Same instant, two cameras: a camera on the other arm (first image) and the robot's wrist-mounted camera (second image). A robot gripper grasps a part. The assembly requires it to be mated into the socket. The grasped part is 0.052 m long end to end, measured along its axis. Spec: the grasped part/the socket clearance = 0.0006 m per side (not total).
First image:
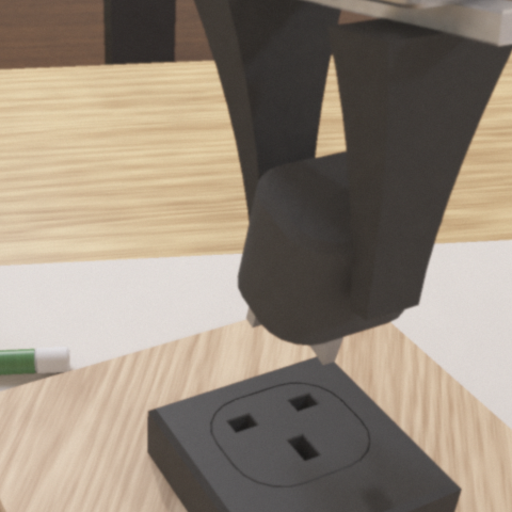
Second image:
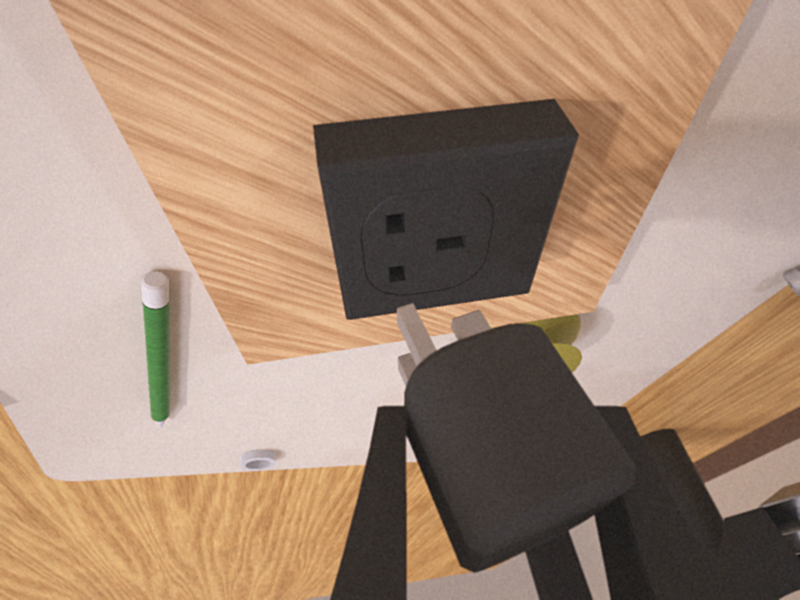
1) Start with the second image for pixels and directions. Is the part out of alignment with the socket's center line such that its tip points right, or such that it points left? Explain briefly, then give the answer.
Tip at (438, 326)
50 mm back along its center line: (541, 520)
If it were straight, that would be at (493, 535)
The difference has a component of 50.3 px right
At about 5.11 px/mm, that's 50.3 / 5.11 = 9.8 mm
Its rear end leans asin(9.8 / 50) = 11° that way, so its tip points left
Answer: left
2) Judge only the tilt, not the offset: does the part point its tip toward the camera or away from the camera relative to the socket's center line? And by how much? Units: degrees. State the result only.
toward, 3°
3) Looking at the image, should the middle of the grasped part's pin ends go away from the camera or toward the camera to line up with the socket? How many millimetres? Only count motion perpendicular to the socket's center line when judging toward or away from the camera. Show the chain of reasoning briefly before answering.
The second image: tip at (438, 326), socket at (427, 247)
The first image: tip at (307, 335), socket at (290, 431)
Let g be the gap along the axis, d the offset away from the second image's camera, and s the offset to the right in the second image
s ≈ -2.9 mm
In the second image it looks 20.2 mm out along the axis: 0.74 g + 0.67 d + 0.01 s = 20.2
In the first image it looks 27.8 mm out along the axis: 0.73 g - 0.52 d - 0.44 s = 27.8
Solving: g = 32.4 mm, d = -5.6 mm
Answer: away, 5.6 mm
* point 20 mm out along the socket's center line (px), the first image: (296, 380)
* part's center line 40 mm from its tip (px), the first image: (341, 230)
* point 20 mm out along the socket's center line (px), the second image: (441, 297)
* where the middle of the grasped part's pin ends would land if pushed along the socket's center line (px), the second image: (415, 237)
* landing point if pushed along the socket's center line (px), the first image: (296, 418)
